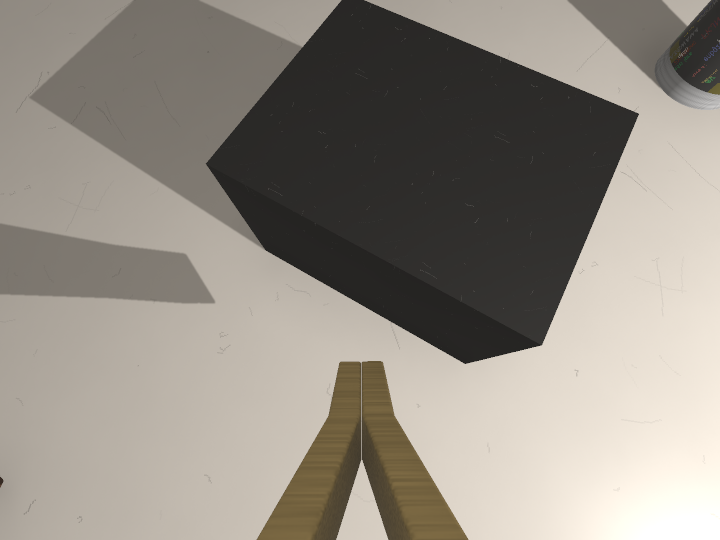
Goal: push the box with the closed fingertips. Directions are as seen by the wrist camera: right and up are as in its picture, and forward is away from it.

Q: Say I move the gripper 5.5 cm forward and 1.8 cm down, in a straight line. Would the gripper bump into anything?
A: No

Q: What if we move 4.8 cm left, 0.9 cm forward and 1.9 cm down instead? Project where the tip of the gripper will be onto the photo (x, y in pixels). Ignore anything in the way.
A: (252, 419)

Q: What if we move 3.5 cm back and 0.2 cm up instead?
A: (361, 409)

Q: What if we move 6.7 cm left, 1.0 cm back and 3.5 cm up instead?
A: (187, 301)
